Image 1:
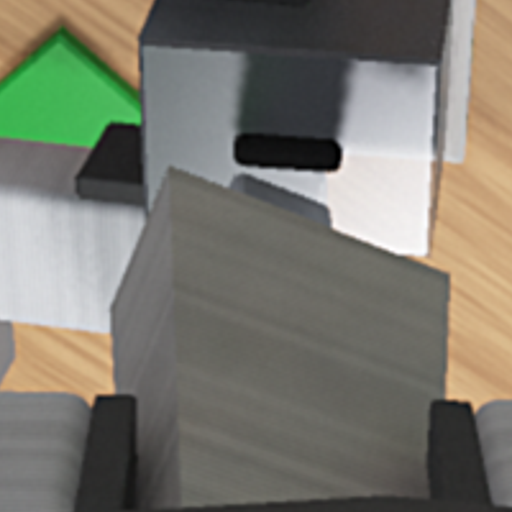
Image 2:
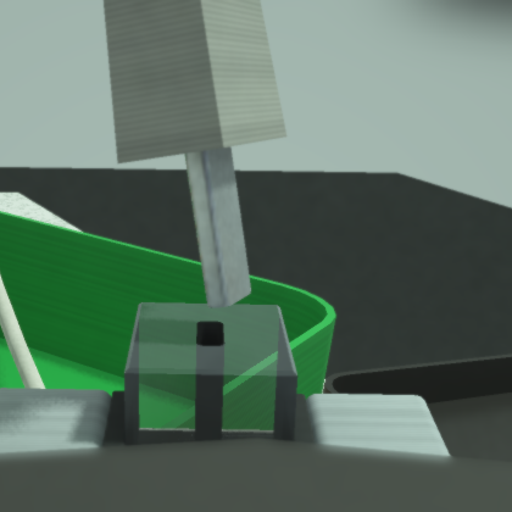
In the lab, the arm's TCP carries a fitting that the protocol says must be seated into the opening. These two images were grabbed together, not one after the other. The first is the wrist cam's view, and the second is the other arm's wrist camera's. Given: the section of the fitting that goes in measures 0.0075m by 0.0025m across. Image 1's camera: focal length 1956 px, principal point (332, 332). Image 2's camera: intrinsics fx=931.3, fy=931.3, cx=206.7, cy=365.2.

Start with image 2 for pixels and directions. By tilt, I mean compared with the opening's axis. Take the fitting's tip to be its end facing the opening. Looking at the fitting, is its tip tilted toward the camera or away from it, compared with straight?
toward
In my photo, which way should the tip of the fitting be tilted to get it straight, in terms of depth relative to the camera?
Away from the camera
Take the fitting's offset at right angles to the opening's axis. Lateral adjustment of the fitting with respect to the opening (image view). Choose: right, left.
Left
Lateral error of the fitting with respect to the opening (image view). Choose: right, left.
Right
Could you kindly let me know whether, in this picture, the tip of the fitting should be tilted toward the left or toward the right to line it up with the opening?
The tip should be tilted toward the left.
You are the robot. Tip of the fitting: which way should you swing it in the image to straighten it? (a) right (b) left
b
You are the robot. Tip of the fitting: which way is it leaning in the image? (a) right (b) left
a
